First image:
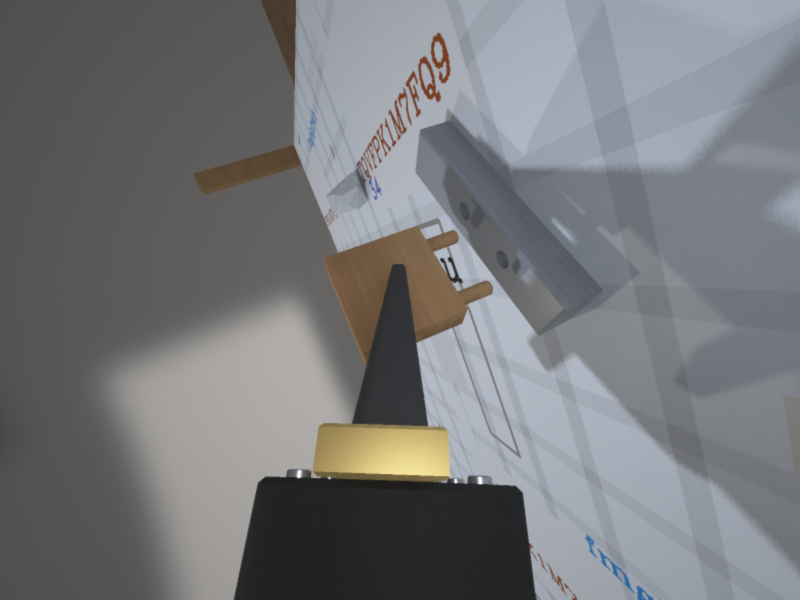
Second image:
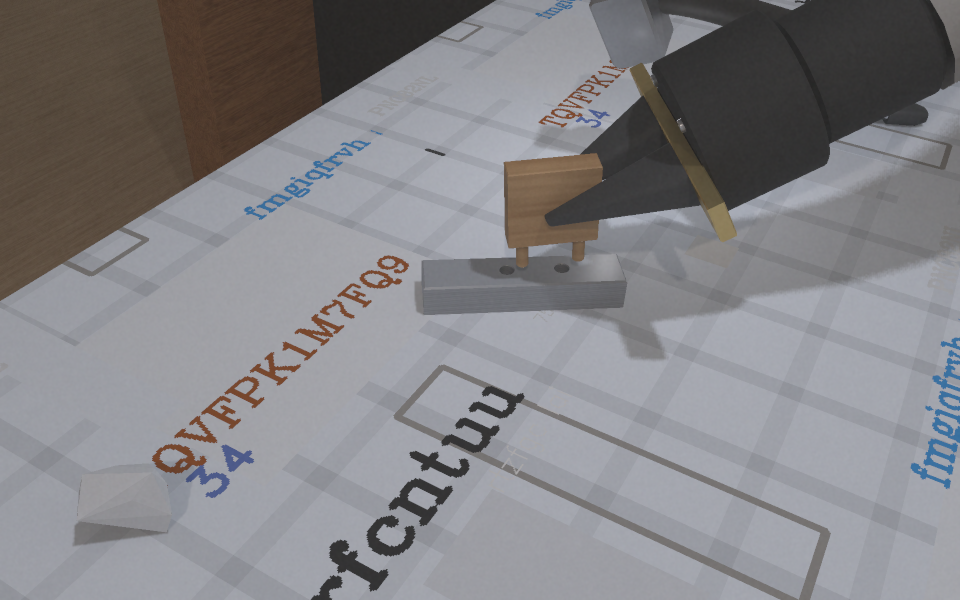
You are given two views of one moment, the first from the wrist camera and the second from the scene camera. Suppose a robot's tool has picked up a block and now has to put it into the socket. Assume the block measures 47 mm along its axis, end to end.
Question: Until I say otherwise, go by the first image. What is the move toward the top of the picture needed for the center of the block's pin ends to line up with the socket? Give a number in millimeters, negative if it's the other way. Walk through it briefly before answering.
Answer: Tip at (472, 260), socket at (481, 234)
Gap along the axis ≈ 6.5 mm
Pushed straight in, it lands at (487, 253)
Its miss has a component of 19.8 px toward the bottom of the picture
Scale that way ≈ 2.89 px/mm
Offset = 19.8 / 2.89 = 6.9 mm
=> 6.9
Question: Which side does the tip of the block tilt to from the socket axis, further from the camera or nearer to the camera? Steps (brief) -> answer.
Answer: If it were straight, the block would be seen about 62° from end-on
It's seen about 65° from end-on
Its tail end leans 65 - 62 = 3° further from the camera, so its tip points nearer to the camera
=> nearer
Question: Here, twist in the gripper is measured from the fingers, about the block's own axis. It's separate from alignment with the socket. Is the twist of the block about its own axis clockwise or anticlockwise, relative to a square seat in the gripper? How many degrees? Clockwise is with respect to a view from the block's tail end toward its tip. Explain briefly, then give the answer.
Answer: Across its tip, its midline runs from (452, 231) to (493, 292)
Square in the fingers, that would run from (452, 231) to (493, 292)
So it's rolled about 0°
=> 0 deg
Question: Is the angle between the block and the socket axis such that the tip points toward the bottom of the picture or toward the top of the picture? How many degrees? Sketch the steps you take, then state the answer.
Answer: Tip at (472, 260)
30 mm back along its center line: (392, 290)
If it were straight, that would be at (394, 294)
The difference has a component of 3.8 px toward the top of the picture
At about 3.08 px/mm, that's 3.8 / 3.08 = 1.2 mm
Its tail end leans asin(1.2 / 30) = 2° that way, so its tip points toward the bottom of the picture
=> 2 deg down
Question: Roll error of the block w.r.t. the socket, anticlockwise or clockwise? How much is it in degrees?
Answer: 2 deg anticlockwise
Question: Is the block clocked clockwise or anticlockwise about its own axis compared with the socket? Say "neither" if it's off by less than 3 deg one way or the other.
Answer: neither
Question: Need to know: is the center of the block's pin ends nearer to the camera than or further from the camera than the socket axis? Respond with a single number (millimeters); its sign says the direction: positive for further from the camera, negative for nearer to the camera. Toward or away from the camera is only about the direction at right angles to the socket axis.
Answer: 1.1
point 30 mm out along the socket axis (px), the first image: (405, 266)
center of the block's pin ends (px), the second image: (550, 261)
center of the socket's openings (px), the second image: (534, 268)
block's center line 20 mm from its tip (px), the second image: (551, 222)
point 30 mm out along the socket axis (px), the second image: (539, 208)
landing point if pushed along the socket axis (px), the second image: (548, 274)
